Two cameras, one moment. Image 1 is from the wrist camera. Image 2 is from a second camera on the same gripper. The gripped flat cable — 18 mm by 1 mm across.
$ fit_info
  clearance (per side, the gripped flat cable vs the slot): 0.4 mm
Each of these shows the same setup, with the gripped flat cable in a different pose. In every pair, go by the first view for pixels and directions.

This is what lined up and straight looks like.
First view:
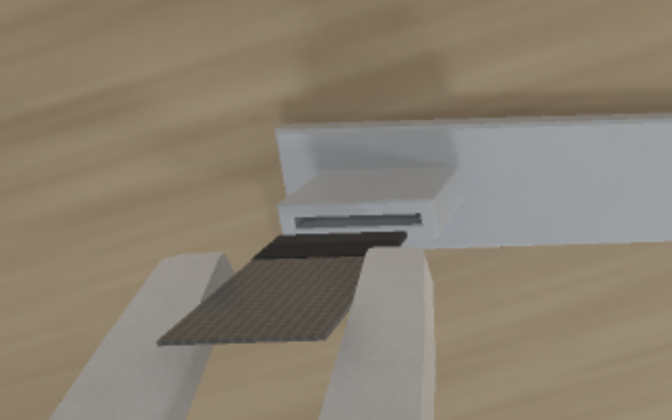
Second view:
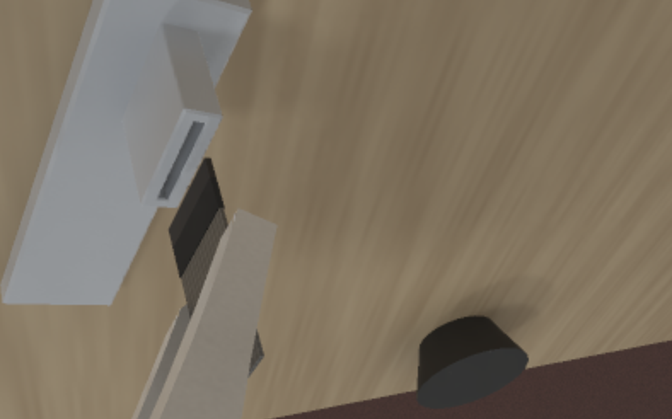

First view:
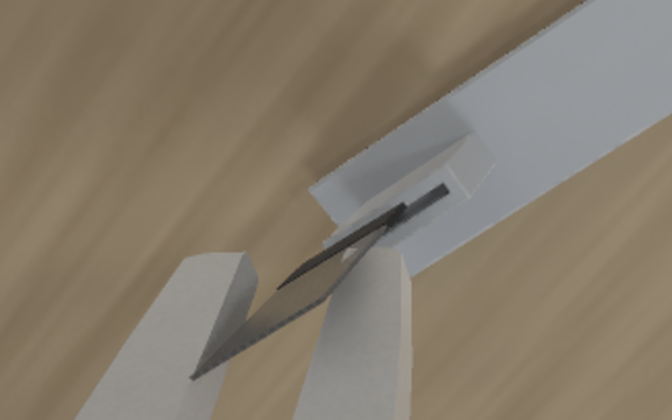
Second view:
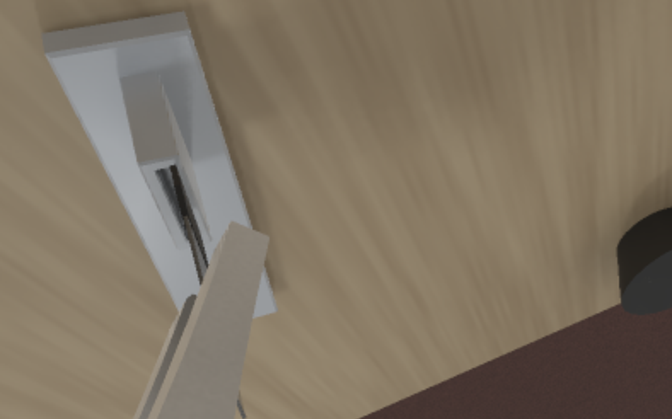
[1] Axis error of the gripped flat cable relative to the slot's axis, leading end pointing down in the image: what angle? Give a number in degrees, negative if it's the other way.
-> 1
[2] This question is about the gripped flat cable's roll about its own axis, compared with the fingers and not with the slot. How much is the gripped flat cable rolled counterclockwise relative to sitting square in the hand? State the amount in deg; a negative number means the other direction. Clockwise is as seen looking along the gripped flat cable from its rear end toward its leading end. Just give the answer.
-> 29
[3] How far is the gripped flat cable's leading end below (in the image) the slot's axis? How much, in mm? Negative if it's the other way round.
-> 1.0
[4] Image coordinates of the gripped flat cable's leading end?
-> (354,235)

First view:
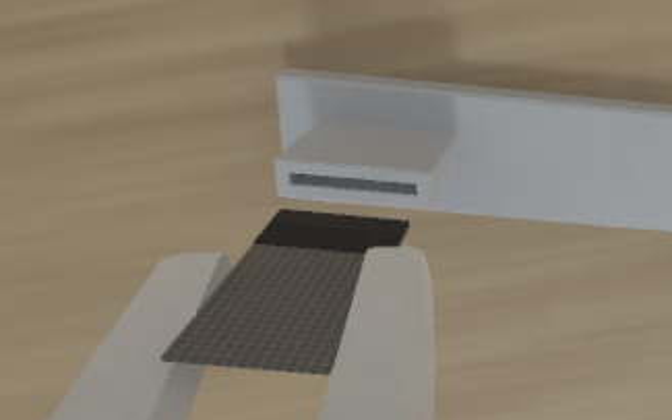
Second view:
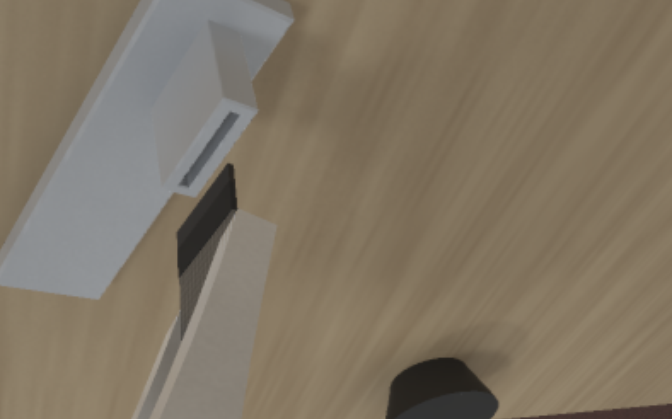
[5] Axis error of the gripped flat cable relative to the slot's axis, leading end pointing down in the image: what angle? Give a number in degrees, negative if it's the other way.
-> -5
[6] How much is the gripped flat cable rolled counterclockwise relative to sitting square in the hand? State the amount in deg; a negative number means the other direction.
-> -7
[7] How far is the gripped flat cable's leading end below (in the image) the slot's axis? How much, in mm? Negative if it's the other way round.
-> 1.5
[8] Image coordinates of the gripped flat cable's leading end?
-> (345,217)

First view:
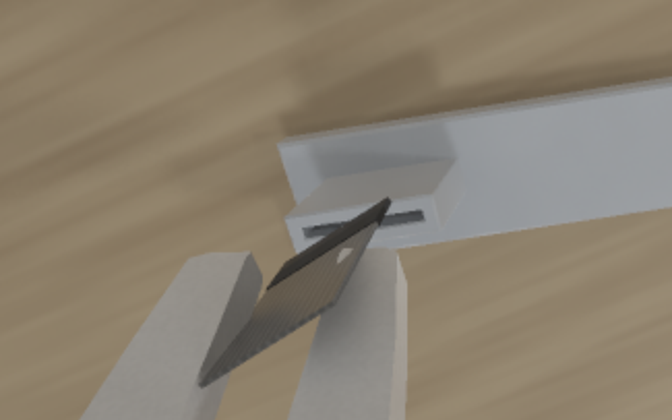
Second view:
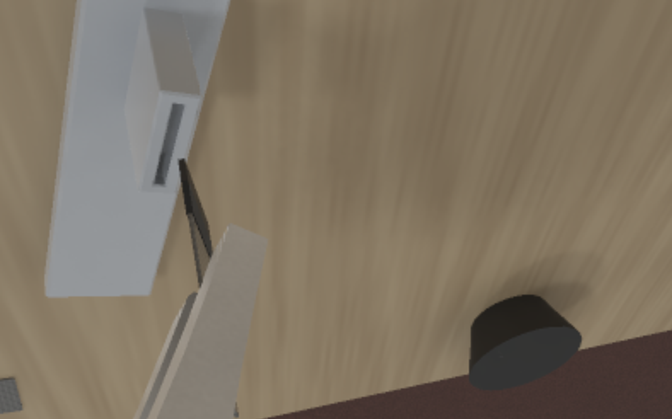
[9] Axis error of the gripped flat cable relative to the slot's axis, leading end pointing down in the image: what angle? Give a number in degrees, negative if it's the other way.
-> 0
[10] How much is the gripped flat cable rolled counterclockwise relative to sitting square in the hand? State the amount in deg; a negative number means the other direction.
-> 30
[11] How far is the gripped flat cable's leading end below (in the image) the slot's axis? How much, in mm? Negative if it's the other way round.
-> -2.4
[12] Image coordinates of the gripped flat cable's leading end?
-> (338,232)

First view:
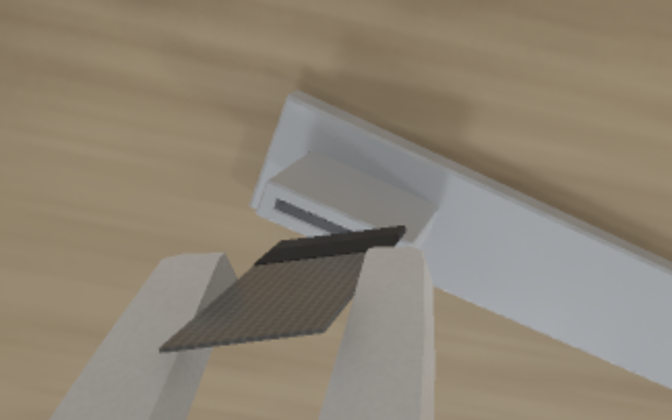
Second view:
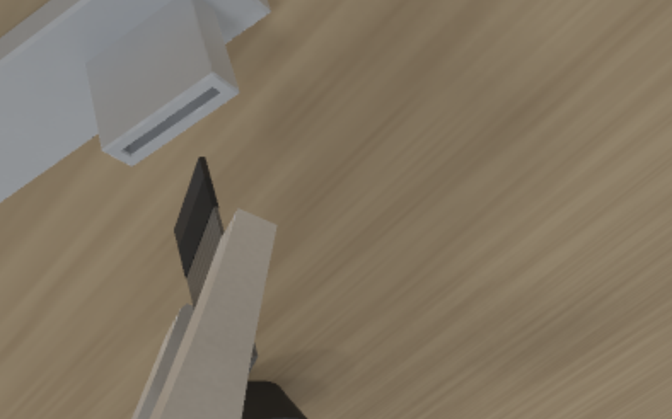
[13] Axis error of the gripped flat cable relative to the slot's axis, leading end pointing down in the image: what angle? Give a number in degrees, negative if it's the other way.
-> 0
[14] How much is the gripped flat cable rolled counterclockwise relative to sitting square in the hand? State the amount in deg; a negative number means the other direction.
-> 6
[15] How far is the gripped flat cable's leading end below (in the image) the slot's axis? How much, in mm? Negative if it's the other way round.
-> -2.4
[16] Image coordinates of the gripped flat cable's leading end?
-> (343,236)
